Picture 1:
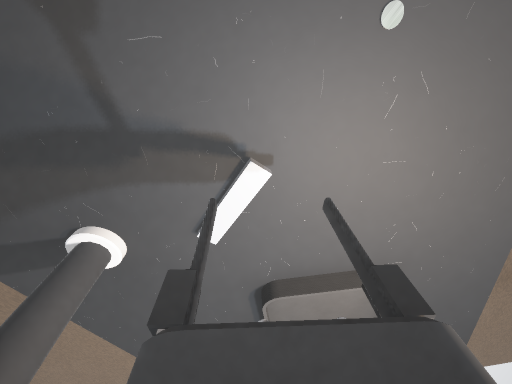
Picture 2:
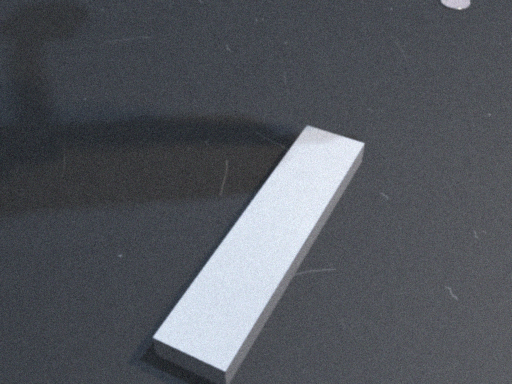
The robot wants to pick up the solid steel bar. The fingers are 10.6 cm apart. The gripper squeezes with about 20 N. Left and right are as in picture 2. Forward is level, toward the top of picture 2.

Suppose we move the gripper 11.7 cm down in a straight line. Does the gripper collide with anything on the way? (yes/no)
yes
